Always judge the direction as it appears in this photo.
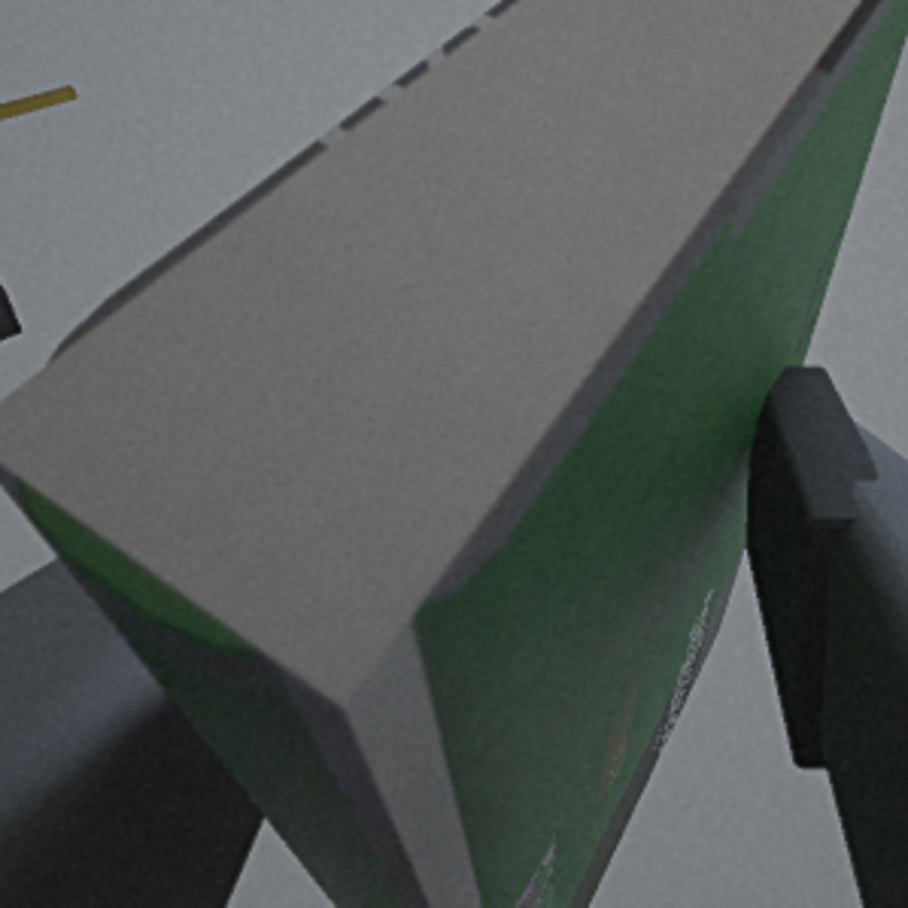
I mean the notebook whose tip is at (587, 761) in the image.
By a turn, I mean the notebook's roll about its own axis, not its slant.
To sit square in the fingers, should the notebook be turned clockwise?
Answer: No
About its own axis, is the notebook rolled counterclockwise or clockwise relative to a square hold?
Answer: Clockwise
